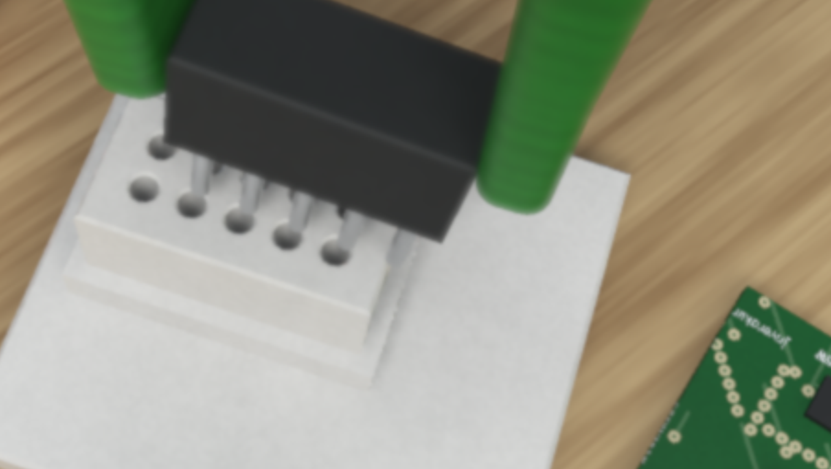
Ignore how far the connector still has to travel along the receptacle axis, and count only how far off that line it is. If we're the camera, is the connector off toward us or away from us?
toward us
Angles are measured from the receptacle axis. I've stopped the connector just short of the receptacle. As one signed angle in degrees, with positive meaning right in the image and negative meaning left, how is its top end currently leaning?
5°
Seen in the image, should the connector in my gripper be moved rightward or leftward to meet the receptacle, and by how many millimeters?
Leftward, 5.8 mm
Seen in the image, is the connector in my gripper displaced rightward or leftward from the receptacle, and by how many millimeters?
Rightward, 5.8 mm
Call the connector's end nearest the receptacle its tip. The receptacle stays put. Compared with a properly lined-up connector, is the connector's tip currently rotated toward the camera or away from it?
The tip is rotated 2° toward the camera.
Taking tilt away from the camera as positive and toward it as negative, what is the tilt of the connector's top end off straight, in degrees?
+2°
